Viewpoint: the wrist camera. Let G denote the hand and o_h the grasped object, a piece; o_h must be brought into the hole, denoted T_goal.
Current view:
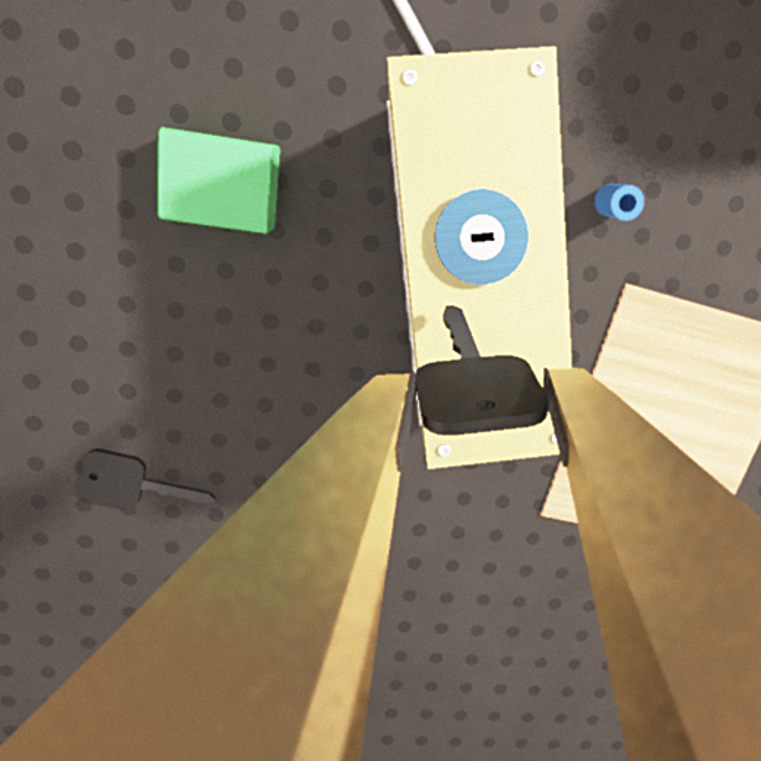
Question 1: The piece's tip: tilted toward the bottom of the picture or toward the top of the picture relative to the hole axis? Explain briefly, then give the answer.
Tip at (449, 308)
50 mm back along its center line: (481, 399)
If it were straight, that would be at (470, 329)
The difference has a component of 72.3 px toward the bottom of the picture
At about 4.7 px/mm, that's 72.3 / 4.7 = 15.4 mm
Its tail end leans asin(15.4 / 50) = 18° that way, so its tip points toward the top of the picture
Answer: up
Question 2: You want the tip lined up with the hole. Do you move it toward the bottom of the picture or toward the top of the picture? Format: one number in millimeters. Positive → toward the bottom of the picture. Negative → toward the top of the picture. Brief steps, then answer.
Tip at (449, 308), hole at (482, 237)
Gap along the axis ≈ 2.9 mm
Pushed straight in, it lands at (448, 307)
Its miss has a component of 70.1 px toward the bottom of the picture
Scale that way ≈ 3.54 px/mm
Offset = 70.1 / 3.54 = 19.8 mm
Answer: -19.8
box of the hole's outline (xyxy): [470, 231, 494, 243]
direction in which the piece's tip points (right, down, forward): [-0.14, -0.48, 0.87]
